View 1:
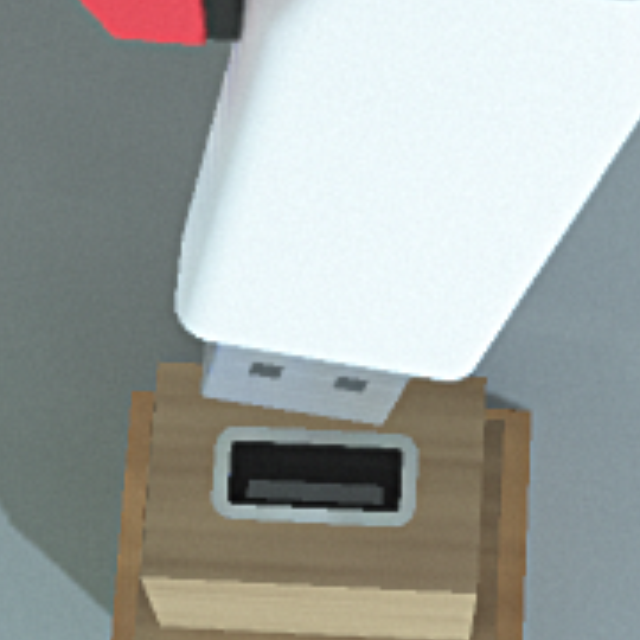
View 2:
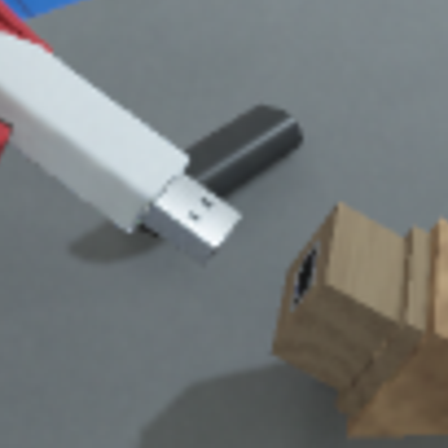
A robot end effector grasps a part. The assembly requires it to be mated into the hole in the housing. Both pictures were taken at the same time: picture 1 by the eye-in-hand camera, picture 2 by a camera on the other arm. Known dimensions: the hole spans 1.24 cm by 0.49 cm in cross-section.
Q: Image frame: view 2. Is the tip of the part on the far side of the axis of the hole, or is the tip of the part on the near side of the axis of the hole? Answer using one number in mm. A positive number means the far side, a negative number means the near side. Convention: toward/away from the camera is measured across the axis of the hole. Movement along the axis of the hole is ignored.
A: 0

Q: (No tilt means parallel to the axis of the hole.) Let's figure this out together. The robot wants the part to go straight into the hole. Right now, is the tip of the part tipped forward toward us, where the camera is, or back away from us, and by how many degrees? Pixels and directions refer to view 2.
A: Forward toward us, 11 degrees.

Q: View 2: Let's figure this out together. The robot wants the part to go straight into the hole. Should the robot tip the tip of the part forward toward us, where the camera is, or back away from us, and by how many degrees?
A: Back away from us, 11 degrees.

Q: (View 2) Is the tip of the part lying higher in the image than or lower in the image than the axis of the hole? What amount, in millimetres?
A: 2 mm lower

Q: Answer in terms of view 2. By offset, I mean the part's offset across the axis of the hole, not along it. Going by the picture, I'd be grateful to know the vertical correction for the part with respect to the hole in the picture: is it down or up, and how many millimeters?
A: Up, 2 mm

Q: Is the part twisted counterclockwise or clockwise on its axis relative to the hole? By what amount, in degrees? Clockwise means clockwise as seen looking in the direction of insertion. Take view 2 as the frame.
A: 2 degrees clockwise

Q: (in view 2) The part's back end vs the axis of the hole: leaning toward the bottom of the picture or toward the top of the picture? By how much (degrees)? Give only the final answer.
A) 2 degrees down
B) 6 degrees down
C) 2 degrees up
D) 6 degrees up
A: D

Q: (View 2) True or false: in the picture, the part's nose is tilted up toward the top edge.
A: False

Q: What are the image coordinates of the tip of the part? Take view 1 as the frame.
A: (294, 380)

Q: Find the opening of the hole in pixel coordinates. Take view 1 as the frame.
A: (315, 476)

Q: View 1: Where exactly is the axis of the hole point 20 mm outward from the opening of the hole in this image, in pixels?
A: (303, 363)

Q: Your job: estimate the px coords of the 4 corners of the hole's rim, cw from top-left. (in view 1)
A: (231, 439), (403, 448), (400, 513), (226, 504)

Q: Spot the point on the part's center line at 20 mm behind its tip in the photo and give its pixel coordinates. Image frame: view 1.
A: (359, 236)

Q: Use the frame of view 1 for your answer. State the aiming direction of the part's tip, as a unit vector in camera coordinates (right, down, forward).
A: [-0.22, 0.21, 0.95]

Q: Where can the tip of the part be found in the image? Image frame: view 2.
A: (223, 241)

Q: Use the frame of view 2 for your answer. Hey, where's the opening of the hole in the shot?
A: (305, 275)

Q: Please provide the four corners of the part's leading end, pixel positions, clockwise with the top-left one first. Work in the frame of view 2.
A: (243, 215), (230, 234), (203, 268), (217, 248)

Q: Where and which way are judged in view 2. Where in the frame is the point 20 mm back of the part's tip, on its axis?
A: (119, 165)

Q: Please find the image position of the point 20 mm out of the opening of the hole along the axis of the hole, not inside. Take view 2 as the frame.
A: (195, 212)

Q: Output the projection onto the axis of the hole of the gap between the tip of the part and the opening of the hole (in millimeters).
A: 14

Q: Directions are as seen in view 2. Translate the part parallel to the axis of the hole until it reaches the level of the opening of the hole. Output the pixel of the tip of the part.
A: (300, 284)

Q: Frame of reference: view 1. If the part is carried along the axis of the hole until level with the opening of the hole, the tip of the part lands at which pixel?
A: (303, 456)

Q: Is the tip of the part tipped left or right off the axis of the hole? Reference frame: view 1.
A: Left
